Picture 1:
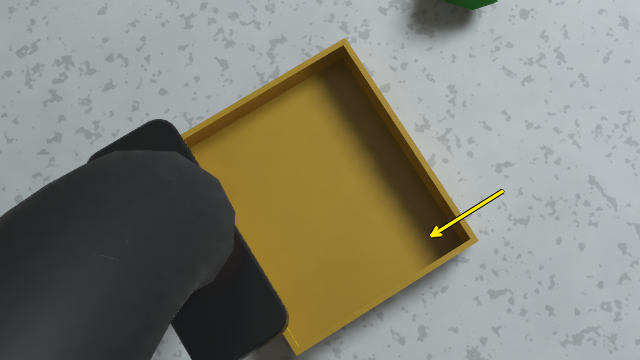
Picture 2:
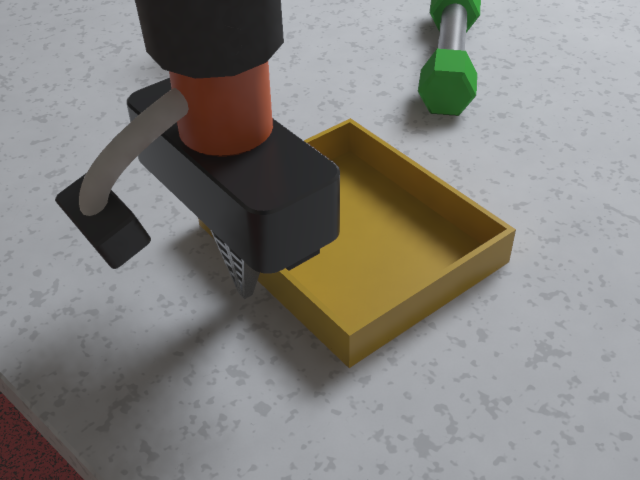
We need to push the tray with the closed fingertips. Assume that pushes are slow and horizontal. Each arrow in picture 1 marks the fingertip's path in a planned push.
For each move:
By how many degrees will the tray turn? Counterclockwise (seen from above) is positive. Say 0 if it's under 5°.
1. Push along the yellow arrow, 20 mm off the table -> -9
